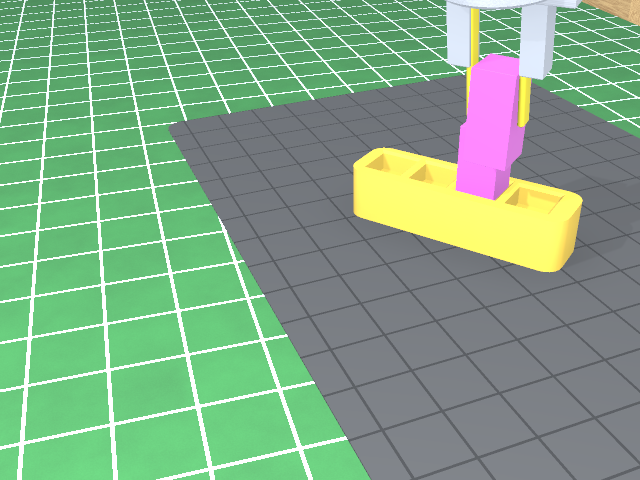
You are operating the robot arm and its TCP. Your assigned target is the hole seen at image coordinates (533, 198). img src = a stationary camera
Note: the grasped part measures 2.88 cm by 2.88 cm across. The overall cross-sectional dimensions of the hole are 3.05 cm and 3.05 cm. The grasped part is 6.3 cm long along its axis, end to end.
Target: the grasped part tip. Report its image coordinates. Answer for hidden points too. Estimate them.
(492, 157)
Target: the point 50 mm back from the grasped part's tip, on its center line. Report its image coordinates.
(500, 85)
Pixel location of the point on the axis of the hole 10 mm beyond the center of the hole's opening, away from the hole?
(534, 185)
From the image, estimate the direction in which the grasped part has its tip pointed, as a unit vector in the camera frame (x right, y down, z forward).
[0.02, 0.84, 0.55]
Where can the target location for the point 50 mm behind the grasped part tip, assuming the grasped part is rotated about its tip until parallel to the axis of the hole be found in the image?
(499, 84)
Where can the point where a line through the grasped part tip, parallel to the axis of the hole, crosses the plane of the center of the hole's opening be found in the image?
(487, 207)
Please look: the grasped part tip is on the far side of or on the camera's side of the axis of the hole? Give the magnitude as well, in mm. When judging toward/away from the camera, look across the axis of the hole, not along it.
camera's side, 21.3 mm
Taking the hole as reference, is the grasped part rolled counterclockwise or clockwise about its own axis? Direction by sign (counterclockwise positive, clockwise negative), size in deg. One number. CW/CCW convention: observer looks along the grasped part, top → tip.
0
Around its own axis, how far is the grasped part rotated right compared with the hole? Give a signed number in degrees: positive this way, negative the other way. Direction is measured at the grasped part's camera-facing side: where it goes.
0
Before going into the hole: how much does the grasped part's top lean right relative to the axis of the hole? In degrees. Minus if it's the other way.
1
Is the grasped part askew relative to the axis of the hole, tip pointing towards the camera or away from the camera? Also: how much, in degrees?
away, 2 degrees
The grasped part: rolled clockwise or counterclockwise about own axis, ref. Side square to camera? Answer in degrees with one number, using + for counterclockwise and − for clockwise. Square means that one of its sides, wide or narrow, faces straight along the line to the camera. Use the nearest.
-20
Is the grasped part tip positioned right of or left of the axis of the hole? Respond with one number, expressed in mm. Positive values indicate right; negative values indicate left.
-29.7
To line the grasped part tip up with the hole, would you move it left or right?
right
